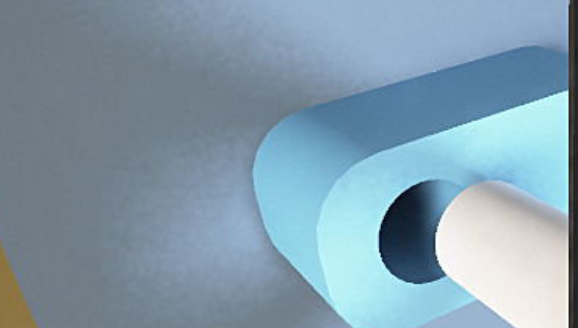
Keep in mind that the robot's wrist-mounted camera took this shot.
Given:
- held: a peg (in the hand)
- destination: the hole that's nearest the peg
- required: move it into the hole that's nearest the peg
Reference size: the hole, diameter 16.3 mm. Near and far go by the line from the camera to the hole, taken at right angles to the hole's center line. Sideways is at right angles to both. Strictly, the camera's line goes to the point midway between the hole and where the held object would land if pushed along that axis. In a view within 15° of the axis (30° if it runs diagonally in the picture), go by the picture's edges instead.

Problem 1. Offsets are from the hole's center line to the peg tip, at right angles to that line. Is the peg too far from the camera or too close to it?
Too far from the camera, by 1.7 mm.

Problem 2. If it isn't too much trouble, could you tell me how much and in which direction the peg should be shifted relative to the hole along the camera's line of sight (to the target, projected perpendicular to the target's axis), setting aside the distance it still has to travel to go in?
1.7 mm toward the camera

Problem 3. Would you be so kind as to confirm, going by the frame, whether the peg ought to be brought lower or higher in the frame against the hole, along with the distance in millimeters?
Lower, 4.3 mm

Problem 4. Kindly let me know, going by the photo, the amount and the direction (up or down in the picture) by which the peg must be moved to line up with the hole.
Down, 4.3 mm
